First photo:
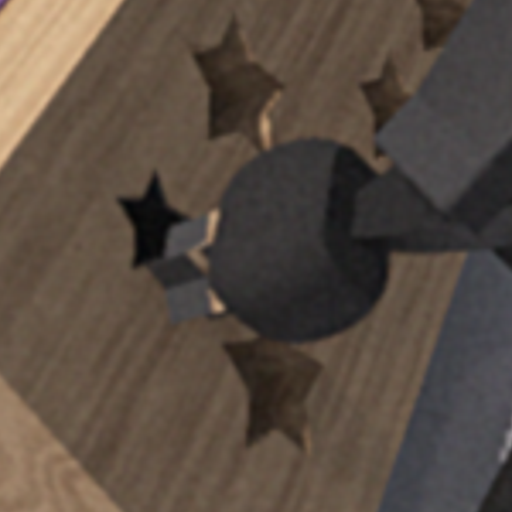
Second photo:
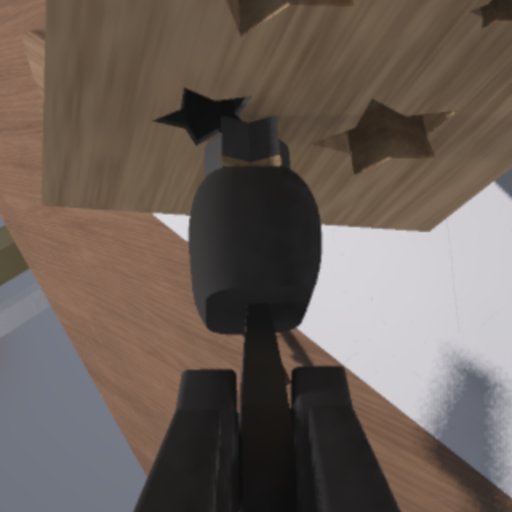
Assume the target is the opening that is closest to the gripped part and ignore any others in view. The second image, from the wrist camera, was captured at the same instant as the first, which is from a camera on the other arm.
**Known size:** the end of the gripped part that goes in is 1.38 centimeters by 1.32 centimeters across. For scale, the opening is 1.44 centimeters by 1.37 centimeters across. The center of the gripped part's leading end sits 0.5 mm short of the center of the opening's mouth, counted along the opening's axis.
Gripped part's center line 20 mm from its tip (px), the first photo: (298, 241)
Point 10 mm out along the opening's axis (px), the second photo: (209, 175)
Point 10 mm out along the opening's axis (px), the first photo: (212, 211)
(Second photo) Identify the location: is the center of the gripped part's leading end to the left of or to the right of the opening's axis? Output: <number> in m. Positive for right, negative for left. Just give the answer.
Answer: +0.0060
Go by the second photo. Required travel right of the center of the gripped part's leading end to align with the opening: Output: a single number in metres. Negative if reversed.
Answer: -0.0060
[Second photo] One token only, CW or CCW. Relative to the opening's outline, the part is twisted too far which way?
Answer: CCW
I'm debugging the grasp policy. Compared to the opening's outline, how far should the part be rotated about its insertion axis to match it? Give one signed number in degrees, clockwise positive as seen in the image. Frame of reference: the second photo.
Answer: 13°
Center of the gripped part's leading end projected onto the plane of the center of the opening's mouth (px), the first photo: (177, 281)
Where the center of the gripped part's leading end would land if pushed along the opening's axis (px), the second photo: (247, 133)
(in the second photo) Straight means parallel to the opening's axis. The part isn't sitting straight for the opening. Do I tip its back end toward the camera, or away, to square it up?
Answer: Away
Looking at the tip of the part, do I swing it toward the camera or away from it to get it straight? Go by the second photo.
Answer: Toward
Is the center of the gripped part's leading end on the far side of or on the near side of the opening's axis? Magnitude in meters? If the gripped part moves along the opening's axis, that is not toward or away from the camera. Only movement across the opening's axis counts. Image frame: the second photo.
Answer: 0.0050 m to the far side
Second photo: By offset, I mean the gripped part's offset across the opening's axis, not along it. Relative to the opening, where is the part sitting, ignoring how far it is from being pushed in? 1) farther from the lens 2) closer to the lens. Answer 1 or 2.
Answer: 1
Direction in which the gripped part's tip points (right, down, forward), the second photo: [-0.07, -0.86, 0.50]
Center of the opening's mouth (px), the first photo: (156, 227)
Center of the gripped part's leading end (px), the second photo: (247, 136)
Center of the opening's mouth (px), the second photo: (207, 117)
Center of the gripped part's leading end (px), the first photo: (180, 280)
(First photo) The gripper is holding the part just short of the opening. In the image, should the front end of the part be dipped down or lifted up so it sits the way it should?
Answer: up
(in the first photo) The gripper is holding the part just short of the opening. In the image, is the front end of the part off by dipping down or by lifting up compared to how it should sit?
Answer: down
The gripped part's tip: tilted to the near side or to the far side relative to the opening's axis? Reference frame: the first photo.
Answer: Near side
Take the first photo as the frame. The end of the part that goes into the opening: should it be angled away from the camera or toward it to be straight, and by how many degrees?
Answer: Away from the camera, 2°
